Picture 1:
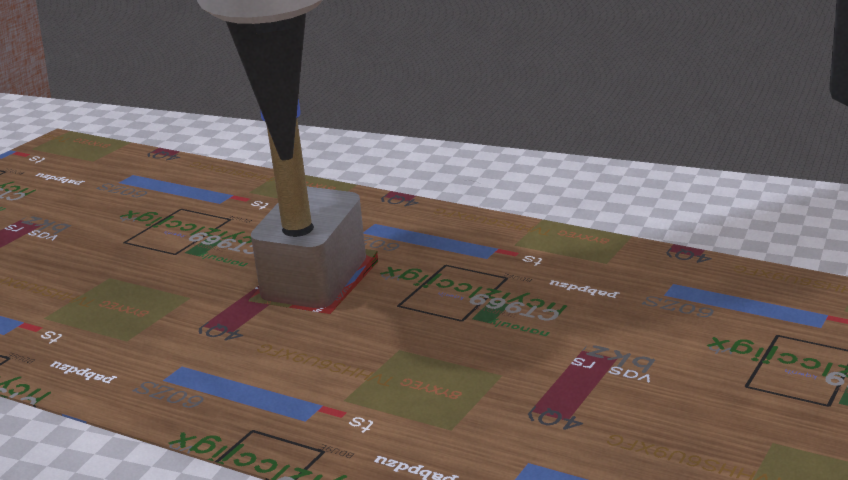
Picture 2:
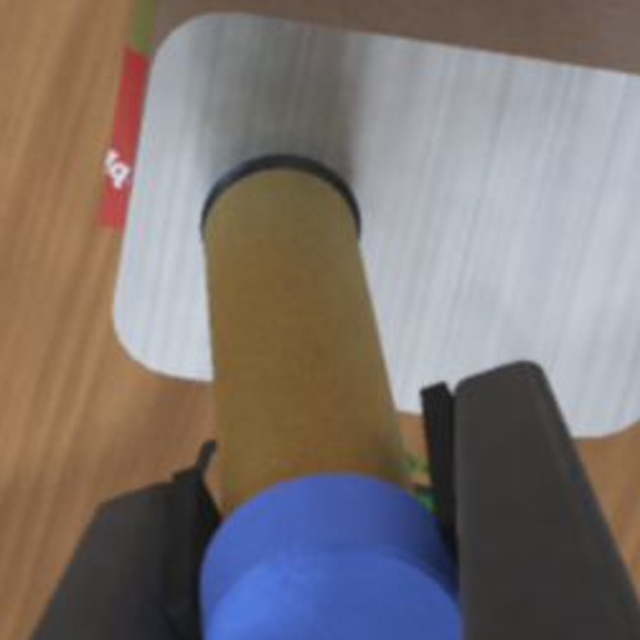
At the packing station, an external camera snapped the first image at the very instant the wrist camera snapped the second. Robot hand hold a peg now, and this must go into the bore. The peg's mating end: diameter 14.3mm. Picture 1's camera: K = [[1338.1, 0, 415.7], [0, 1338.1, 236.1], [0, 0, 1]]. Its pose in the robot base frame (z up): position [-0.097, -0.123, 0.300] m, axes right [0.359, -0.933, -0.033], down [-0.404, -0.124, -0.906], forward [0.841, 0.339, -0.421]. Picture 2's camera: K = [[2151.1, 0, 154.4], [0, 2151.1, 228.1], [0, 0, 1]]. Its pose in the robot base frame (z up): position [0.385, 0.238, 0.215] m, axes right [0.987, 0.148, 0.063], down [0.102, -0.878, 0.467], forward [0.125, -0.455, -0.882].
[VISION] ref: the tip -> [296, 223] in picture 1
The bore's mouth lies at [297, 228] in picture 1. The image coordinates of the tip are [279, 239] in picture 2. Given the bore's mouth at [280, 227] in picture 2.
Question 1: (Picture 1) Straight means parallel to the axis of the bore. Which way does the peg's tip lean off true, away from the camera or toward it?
Toward
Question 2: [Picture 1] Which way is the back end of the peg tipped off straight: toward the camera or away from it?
The back end is tipped away from the camera.
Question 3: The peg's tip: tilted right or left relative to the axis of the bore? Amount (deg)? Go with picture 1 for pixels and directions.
0 degrees
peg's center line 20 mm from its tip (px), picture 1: [291, 185]
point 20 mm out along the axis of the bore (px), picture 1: [292, 192]
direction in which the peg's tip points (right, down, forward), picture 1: [0.09, 0.88, 0.46]
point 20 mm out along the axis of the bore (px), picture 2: [281, 332]
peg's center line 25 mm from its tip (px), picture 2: [298, 370]
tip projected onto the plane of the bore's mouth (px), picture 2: [279, 224]
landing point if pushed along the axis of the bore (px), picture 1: [297, 228]
